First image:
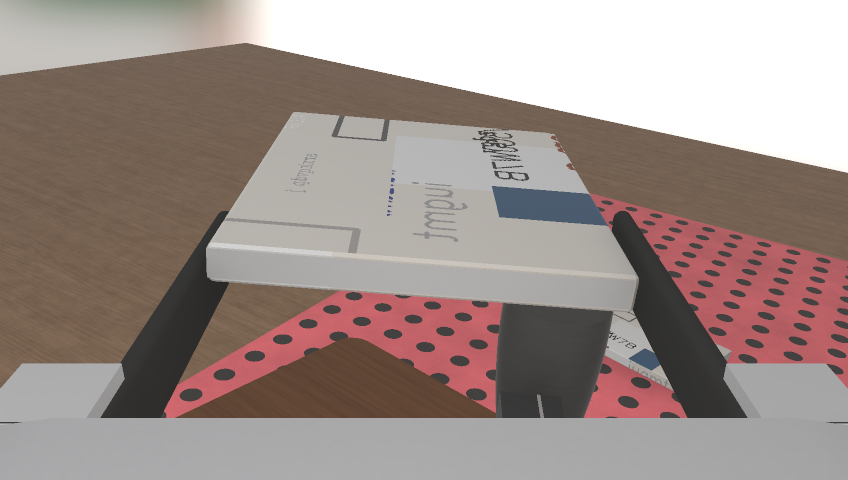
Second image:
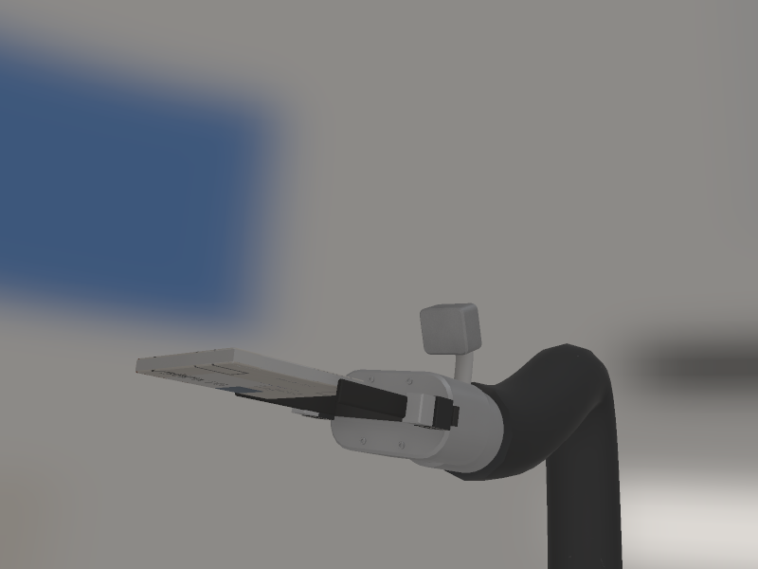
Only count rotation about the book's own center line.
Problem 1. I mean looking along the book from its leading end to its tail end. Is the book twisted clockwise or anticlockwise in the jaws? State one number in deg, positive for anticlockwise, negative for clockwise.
4.9

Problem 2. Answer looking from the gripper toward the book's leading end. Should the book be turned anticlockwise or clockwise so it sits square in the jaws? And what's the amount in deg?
Anticlockwise, 4.9°

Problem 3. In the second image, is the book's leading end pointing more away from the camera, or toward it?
Toward
